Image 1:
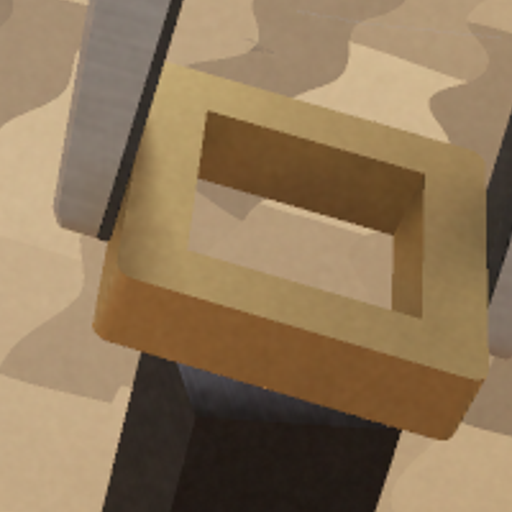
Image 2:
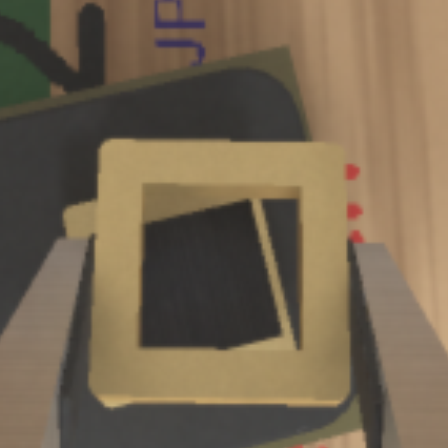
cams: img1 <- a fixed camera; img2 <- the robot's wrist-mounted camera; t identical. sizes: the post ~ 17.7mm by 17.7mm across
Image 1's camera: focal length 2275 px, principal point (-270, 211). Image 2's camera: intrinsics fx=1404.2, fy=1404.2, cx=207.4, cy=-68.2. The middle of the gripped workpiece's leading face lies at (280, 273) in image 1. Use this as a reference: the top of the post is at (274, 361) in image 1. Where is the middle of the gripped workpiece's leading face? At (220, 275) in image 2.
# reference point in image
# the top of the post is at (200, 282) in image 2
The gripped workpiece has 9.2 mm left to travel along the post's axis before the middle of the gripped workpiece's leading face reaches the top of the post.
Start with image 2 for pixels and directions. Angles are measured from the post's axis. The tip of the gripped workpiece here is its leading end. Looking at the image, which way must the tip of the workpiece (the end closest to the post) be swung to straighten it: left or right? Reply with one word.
left

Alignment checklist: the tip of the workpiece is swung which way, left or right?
right

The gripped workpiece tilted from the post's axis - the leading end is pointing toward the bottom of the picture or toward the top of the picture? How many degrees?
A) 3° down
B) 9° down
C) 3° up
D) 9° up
B

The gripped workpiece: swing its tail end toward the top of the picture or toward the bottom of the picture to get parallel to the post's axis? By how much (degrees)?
Down, 9°

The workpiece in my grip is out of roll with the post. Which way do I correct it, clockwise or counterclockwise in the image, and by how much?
Counterclockwise, by 15°.

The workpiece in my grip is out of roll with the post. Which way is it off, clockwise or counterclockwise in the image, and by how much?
Clockwise, by 15°.
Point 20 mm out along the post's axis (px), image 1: (330, 163)
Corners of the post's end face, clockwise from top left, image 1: (154, 296), (346, 310), (402, 430), (195, 416)
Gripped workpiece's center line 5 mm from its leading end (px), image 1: (300, 230)
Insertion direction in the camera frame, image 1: [-0.11, 0.84, 0.53]
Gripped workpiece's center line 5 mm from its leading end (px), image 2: (220, 268)
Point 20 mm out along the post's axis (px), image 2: (217, 281)
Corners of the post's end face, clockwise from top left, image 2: (117, 229), (250, 198), (283, 335), (148, 369)
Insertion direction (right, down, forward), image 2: [-0.10, 0.25, 0.96]
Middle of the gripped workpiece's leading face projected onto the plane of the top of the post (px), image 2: (212, 276)
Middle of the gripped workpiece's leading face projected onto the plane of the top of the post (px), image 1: (255, 362)

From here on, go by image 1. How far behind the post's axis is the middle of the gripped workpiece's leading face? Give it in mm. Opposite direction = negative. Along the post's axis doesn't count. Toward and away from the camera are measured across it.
-1.0

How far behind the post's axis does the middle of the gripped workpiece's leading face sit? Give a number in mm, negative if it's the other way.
-1.0
